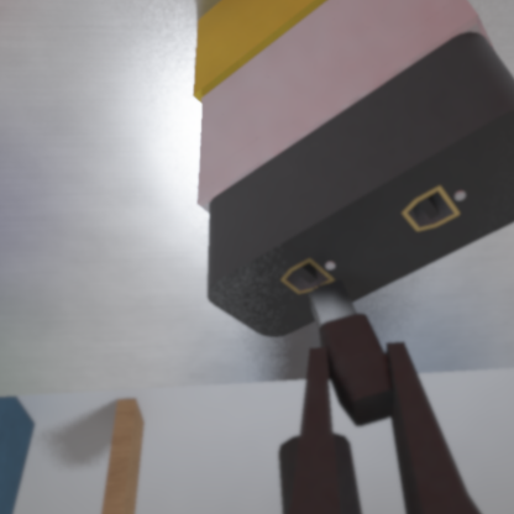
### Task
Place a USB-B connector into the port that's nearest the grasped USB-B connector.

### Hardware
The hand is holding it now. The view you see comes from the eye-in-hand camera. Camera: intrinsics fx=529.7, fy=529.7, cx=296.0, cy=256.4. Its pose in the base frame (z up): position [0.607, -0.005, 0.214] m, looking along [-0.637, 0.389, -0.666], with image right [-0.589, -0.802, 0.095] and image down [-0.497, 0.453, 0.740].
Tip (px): (325, 295)
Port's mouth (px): (305, 278)
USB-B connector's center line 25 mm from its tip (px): (365, 388)
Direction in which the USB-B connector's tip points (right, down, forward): [-0.25, -0.63, 0.73]
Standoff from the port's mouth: 5.2 mm
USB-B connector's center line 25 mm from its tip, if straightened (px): (343, 400)
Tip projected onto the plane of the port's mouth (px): (322, 277)

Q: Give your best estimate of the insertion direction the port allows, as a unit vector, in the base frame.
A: [0.00, 0.00, -1.00]

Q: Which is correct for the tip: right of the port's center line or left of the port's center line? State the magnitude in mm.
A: Right, 3.8 mm

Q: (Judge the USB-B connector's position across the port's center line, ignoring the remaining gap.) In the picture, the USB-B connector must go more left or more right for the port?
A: More left

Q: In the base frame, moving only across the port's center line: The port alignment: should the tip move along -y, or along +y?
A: +y

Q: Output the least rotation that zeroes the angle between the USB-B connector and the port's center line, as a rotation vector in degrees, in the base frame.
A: [-11, 0, 0]

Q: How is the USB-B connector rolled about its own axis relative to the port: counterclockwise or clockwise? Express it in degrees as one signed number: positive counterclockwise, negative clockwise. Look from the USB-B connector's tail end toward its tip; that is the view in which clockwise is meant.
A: -31.6

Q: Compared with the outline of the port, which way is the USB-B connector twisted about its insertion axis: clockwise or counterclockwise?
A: It's twisted clockwise.

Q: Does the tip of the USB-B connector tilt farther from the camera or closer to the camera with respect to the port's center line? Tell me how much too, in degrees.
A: Farther, 5.8°

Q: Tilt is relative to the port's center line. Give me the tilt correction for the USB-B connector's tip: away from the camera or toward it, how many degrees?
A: Toward the camera, 5.8°

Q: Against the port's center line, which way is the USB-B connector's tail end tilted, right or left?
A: Right

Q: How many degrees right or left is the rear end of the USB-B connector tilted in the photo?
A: 10.0° right.
